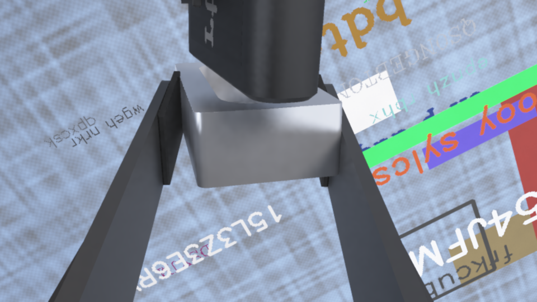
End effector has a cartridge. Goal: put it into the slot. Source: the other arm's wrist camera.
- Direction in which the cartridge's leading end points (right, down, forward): [-0.05, 0.93, 0.35]
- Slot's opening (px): (244, 79)
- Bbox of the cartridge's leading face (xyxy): [194, 52, 308, 103]
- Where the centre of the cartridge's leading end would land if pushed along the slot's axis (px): (244, 93)
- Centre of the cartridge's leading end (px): (243, 73)
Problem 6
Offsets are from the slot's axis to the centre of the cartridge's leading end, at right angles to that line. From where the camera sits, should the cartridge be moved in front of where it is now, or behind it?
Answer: behind
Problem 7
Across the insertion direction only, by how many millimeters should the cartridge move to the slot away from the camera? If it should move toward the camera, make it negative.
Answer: +18 mm
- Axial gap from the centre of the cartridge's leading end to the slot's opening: 5 mm
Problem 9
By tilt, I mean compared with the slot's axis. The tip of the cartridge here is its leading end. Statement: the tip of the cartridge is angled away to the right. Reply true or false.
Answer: false
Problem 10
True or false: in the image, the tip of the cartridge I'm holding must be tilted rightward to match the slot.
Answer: True
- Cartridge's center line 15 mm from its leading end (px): (245, 4)
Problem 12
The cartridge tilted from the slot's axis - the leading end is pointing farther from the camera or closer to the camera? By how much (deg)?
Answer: Farther, 2.9°
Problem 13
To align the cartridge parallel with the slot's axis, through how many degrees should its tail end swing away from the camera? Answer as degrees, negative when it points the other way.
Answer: +2.9
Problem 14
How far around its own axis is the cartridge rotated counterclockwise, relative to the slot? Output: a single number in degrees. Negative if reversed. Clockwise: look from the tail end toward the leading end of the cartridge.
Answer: +9.2
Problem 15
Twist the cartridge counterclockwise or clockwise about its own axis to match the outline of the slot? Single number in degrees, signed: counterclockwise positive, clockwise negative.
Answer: -9.2
